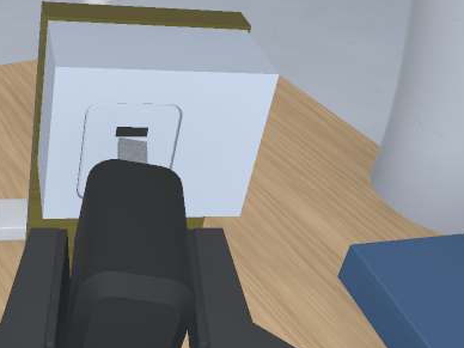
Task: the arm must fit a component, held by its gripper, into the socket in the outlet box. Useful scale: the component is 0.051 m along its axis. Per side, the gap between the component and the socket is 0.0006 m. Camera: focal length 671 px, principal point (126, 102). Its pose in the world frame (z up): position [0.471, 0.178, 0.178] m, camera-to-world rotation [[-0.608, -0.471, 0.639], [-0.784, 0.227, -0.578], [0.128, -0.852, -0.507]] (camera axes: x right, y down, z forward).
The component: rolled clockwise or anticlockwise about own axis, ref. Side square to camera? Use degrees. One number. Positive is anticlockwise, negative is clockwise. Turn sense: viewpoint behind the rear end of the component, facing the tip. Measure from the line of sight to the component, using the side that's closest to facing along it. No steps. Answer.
-11
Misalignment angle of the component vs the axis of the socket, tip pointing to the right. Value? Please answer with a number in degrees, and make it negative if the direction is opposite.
9
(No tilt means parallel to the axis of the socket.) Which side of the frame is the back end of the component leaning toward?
Left
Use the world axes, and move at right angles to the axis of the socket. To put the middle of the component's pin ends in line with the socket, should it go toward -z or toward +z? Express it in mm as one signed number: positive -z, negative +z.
1.3
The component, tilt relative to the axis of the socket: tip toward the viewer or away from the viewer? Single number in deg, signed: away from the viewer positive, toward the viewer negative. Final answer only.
4
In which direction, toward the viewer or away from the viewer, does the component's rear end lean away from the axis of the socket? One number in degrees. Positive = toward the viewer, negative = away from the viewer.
4
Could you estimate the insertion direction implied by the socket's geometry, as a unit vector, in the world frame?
[0.88, -0.47, 0.00]
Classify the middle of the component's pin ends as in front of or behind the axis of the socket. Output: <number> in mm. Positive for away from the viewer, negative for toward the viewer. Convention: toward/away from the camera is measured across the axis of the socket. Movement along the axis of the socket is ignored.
-1.7
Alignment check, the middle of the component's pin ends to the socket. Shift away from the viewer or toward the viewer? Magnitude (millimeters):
Away, 1.7 mm
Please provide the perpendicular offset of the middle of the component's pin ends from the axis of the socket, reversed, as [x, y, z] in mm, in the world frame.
[-0.7, -1.3, -1.3]
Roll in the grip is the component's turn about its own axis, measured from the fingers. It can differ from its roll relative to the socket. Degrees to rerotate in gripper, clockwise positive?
-11°
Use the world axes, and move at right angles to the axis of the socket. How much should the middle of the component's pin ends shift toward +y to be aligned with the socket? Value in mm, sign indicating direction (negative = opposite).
-1.3
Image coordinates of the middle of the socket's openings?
(128, 154)
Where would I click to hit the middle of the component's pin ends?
(126, 164)
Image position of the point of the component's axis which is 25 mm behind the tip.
(126, 238)
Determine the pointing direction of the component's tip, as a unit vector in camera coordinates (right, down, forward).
[0.00, -0.50, 0.86]
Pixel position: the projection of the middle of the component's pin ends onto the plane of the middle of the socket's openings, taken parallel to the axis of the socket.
(122, 149)
